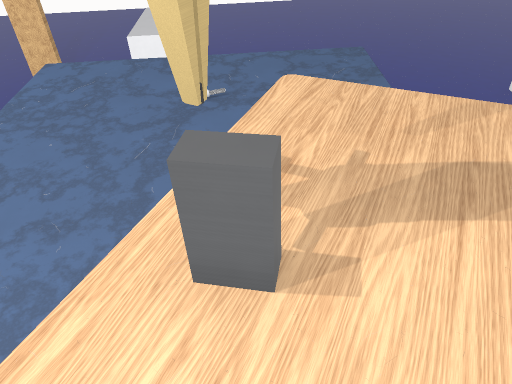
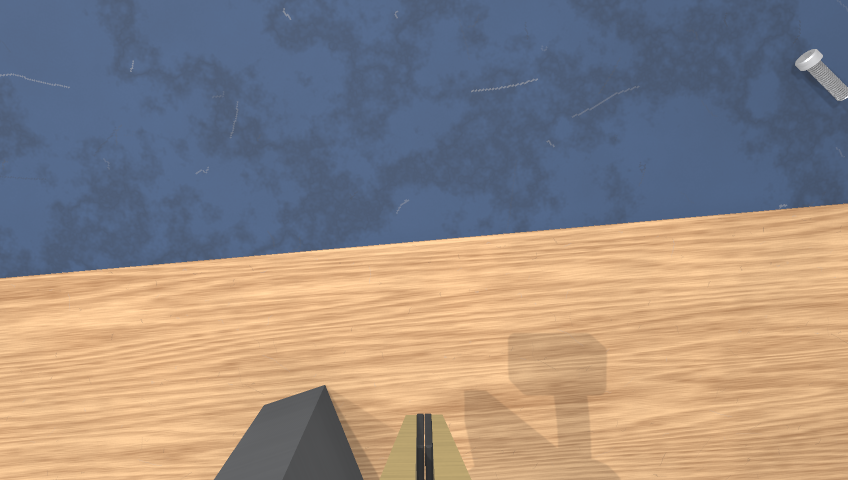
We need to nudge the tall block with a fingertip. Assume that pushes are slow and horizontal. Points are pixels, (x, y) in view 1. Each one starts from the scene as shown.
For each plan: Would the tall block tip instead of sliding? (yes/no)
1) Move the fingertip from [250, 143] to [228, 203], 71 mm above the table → yes
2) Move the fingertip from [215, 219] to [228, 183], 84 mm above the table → yes
